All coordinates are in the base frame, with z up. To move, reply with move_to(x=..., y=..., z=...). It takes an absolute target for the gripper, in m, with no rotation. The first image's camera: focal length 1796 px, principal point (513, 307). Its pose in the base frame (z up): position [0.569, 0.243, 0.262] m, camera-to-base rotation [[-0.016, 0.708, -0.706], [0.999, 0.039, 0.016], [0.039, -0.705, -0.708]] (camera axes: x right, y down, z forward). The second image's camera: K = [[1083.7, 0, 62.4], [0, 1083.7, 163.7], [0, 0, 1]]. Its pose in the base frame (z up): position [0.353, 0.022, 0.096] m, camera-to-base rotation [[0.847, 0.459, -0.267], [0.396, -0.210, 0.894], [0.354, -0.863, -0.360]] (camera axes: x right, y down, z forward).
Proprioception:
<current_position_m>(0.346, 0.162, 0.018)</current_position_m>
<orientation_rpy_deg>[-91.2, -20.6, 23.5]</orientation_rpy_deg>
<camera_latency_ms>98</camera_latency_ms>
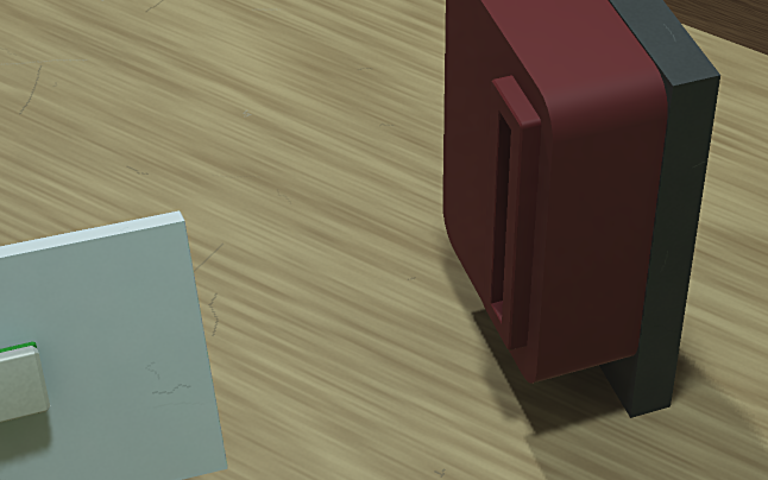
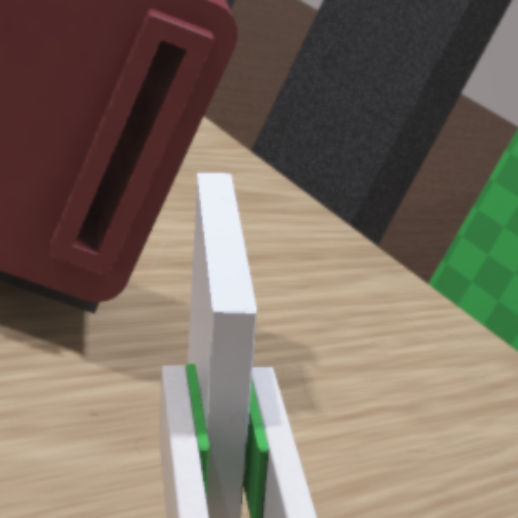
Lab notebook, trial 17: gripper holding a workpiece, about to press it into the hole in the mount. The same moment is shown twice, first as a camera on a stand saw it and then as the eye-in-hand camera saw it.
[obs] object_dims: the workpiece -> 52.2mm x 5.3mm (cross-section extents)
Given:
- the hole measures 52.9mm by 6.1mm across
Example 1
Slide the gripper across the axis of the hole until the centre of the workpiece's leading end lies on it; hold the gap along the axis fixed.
move_to(x=0.334, y=0.157, z=0.018)
